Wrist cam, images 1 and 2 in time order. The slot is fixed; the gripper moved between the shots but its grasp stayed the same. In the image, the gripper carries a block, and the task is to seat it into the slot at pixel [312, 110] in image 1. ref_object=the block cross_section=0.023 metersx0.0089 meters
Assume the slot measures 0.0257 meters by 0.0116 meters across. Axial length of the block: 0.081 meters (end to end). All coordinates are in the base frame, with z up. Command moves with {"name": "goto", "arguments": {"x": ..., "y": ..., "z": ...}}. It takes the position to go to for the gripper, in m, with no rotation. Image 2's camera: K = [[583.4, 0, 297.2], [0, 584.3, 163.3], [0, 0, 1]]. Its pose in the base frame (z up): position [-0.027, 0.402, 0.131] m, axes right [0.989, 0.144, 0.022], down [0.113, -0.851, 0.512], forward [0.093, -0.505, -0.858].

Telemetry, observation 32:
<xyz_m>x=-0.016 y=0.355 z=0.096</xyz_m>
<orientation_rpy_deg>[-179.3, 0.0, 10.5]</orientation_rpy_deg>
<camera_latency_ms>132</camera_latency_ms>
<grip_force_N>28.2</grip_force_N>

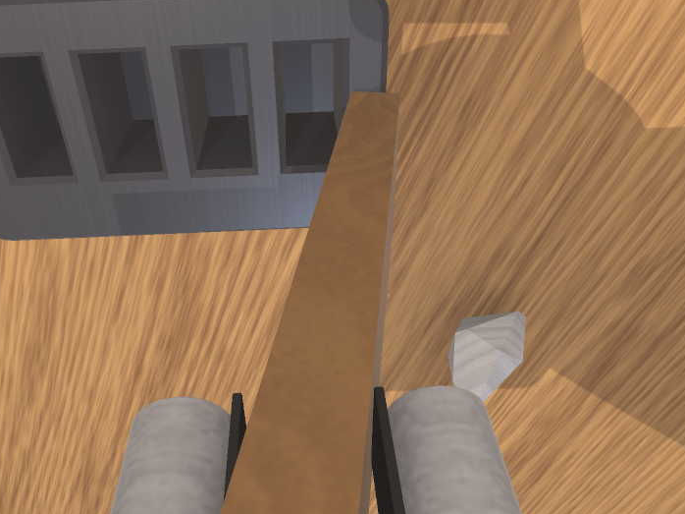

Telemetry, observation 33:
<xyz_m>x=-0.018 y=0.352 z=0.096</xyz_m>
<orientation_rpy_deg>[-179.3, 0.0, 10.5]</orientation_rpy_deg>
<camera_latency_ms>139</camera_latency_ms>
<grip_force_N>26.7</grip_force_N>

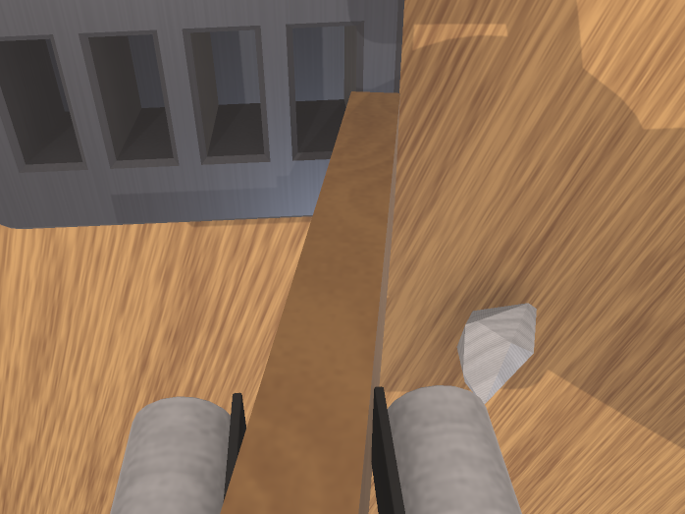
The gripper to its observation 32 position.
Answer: {"name": "goto", "arguments": {"x": -0.016, "y": 0.355, "z": 0.096}}
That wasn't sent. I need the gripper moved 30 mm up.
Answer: {"name": "goto", "arguments": {"x": -0.018, "y": 0.352, "z": 0.126}}
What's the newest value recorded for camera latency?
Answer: 139 ms
